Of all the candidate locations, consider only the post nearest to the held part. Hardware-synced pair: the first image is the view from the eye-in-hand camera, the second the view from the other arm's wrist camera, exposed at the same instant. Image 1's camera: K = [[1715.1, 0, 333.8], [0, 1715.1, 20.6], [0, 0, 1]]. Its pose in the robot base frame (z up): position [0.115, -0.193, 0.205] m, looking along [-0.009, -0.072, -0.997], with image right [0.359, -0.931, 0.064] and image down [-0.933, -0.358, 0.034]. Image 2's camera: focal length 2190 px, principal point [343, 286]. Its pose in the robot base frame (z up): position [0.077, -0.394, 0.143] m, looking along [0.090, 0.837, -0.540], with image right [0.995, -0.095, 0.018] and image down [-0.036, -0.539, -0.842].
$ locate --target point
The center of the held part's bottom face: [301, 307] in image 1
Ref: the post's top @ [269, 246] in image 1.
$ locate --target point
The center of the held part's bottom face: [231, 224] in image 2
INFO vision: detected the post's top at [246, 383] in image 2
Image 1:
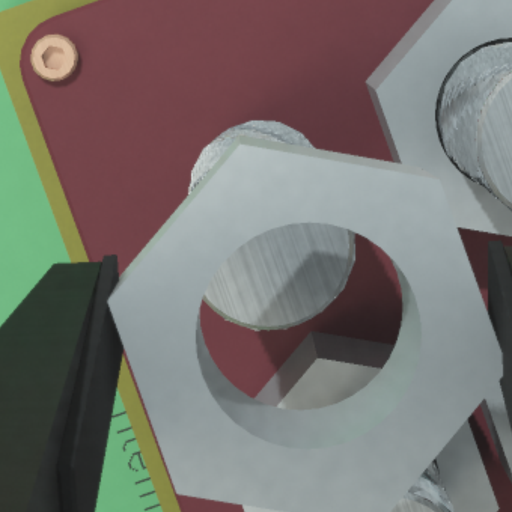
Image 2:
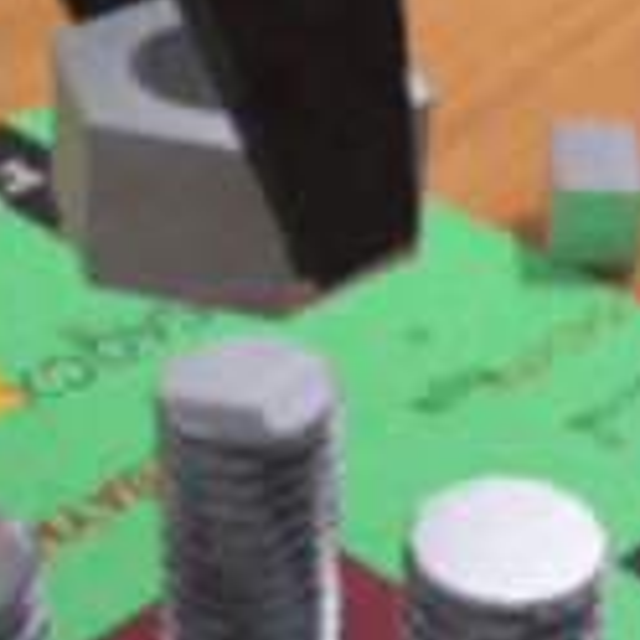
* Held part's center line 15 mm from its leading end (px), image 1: [308, 332]
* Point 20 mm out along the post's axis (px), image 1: [274, 279]
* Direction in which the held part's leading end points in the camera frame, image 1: [-0.06, 0.02, 1.00]
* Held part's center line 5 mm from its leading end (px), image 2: [233, 179]
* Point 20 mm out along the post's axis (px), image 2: [245, 217]
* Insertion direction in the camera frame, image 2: [-0.02, 0.84, 0.54]
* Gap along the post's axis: 21.3 mm
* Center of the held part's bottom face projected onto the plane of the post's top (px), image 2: [233, 403]
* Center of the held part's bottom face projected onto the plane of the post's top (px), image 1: [292, 269]
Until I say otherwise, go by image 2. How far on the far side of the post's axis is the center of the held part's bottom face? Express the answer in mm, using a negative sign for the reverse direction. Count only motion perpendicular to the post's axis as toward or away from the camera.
-3.5
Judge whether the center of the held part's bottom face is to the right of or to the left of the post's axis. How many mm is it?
Left, 1.3 mm
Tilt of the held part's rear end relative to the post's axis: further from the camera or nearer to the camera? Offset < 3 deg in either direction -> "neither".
neither
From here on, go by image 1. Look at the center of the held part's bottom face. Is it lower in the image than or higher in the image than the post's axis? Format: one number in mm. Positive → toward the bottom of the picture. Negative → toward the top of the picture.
2.6
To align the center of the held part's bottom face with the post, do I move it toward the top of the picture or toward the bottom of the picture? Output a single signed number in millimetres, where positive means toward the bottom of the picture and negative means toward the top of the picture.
-2.6
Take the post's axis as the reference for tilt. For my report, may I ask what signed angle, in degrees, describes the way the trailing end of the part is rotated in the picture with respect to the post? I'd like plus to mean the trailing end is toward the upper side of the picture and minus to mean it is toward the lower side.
+3°
